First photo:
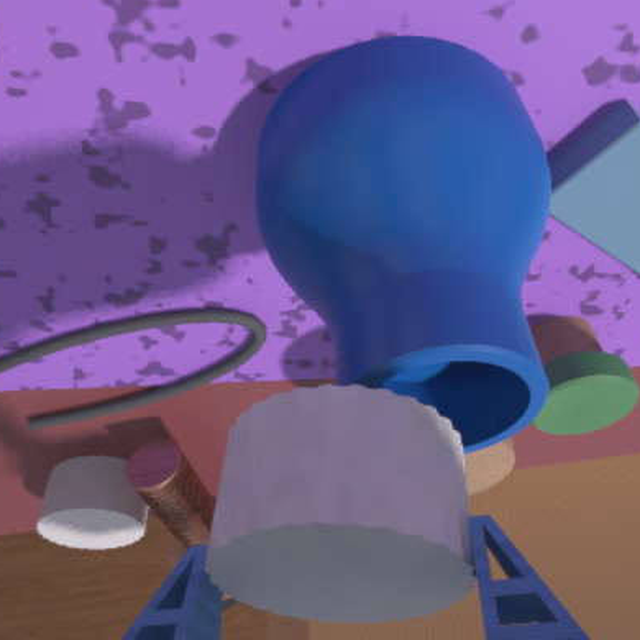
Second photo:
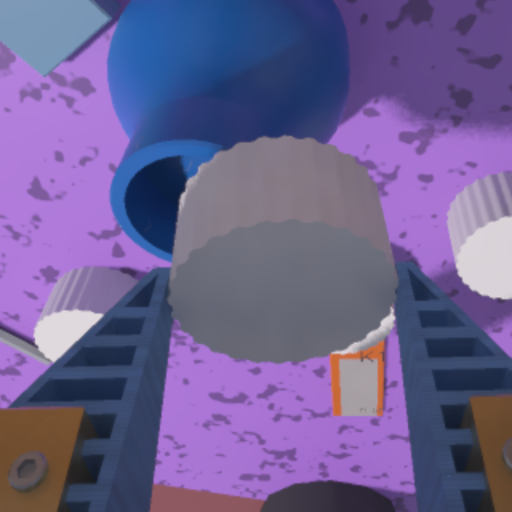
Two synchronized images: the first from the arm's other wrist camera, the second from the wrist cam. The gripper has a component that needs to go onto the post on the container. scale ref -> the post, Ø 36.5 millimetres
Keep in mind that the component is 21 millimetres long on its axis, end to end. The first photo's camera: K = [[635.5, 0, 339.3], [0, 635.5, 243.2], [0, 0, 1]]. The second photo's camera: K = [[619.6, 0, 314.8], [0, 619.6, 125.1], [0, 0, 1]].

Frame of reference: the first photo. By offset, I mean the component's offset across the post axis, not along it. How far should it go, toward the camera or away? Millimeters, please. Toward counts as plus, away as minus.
+4.3 mm
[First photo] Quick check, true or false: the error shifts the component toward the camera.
False
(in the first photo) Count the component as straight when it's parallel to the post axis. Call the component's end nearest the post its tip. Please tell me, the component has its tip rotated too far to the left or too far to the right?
Too far to the right.
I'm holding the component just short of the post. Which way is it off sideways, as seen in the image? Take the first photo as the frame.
Left.
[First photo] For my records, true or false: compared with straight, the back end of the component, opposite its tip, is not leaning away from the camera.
True
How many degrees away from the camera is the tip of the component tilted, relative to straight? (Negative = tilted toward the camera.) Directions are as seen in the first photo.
2.3°
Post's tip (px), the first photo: (443, 410)
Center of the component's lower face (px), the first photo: (344, 451)
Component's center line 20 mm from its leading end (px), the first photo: (339, 572)
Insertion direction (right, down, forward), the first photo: [-0.07, -0.70, 0.71]
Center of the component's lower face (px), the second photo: (281, 213)
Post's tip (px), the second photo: (195, 211)
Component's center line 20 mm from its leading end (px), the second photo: (284, 294)
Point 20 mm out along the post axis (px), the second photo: (175, 285)
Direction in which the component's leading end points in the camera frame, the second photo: [-0.08, -0.61, 0.79]
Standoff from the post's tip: 3.0 mm
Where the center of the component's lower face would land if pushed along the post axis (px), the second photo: (282, 203)
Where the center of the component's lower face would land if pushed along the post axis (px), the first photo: (343, 435)
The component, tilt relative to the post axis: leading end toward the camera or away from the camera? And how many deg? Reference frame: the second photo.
Toward, 1.7 degrees
